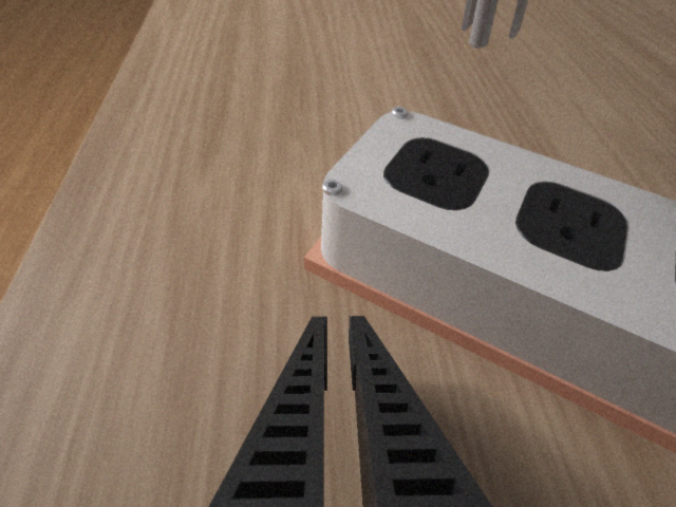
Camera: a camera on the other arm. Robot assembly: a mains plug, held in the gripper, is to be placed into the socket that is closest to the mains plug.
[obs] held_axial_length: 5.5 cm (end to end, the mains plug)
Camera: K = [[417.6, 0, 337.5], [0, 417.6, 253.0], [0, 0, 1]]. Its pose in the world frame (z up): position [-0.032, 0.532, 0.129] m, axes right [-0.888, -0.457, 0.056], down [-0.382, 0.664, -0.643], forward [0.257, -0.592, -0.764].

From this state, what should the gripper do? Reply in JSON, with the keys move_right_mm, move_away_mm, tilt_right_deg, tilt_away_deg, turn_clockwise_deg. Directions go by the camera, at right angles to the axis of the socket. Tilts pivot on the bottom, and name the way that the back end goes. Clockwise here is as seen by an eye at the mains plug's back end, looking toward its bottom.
{"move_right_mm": -1.8, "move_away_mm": -1.3, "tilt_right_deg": 5, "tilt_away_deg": -2, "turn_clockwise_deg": 0}
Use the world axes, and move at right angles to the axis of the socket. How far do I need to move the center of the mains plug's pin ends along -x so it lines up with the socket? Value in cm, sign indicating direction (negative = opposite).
-0.2
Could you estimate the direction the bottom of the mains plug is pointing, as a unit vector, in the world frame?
[-0.09, 0.02, -1.00]
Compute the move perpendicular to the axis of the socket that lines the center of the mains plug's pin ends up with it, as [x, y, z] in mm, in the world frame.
[1.6, 1.5, 0.0]
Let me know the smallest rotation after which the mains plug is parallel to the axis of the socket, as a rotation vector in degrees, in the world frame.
[-1, -5, 0]
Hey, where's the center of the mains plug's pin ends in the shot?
x=484, y=37
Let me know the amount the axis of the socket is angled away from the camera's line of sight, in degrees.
53 deg
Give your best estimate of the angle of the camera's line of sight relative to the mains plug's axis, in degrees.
71 deg
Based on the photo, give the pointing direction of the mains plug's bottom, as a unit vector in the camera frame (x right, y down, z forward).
[0.02, 0.69, 0.73]
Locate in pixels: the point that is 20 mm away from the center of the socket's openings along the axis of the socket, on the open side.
x=452, y=119
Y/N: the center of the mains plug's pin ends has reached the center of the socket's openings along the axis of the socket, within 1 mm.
No
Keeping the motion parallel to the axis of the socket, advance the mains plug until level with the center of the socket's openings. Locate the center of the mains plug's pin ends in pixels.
x=443, y=170
